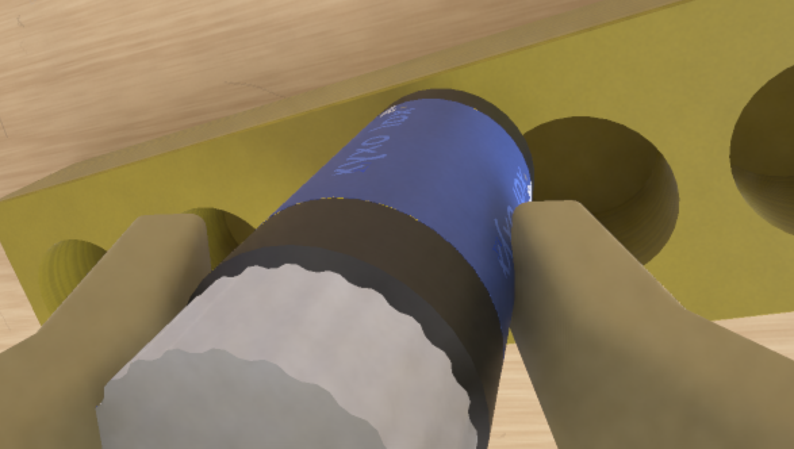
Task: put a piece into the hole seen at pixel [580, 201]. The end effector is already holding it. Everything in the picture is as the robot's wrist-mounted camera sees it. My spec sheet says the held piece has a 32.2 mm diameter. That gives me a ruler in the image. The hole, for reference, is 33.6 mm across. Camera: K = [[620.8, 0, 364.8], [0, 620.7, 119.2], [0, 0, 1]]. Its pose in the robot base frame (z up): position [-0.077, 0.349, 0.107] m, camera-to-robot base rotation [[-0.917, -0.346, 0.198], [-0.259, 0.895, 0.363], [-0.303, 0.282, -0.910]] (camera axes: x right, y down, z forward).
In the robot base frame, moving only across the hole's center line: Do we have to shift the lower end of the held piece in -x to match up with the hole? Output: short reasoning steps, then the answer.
Move right ≈ 25.1 mm, along [-0.99, -0.15, 0.00]
Move away from the camera ≈ 3.0 mm, along [-0.15, 0.99, 0.00]
x: 25.1 × -0.99 + 3.0 × -0.15 = -25.3 mm
Final answer: yes
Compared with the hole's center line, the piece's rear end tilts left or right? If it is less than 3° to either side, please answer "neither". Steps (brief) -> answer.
Leading end at (446, 169)
50 mm back along its center line: (360, 324)
If it were straight, that would be at (365, 325)
The difference has a component of 4.7 px left
At about 8.7 px/mm, that's 4.7 / 8.7 = 0.5 mm
Its rear end leans asin(0.5 / 50) = 1° that way, so its leading end points right
Final answer: neither
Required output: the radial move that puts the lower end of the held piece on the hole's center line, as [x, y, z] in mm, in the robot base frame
[-25.2, -0.7, 0.0]
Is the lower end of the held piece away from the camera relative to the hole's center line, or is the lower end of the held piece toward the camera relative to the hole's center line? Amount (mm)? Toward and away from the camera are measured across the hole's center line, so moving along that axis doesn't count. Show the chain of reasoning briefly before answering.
Leading end at (446, 169), hole at (580, 201)
Gap along the axis ≈ 6.7 mm
Pushed straight in, it lands at (452, 157)
Its miss has a component of 14.2 px toward the camera
Scale that way ≈ 4.82 px/mm
Offset = 14.2 / 4.82 = 2.9 mm
Final answer: toward, 2.9 mm
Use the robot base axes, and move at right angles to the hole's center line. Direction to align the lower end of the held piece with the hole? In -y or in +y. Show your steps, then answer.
Move right ≈ 25.1 mm, along [-0.99, -0.15, 0.00]
Move away from the camera ≈ 3.0 mm, along [-0.15, 0.99, 0.00]
y: 25.1 × -0.15 + 3.0 × 0.99 = -0.8 mm
Final answer: -y
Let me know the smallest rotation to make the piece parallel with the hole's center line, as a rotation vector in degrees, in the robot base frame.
[0, -1, 0]
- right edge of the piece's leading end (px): (522, 187)
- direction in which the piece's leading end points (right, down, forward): [0.31, -0.28, 0.91]
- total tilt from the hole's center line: 1°
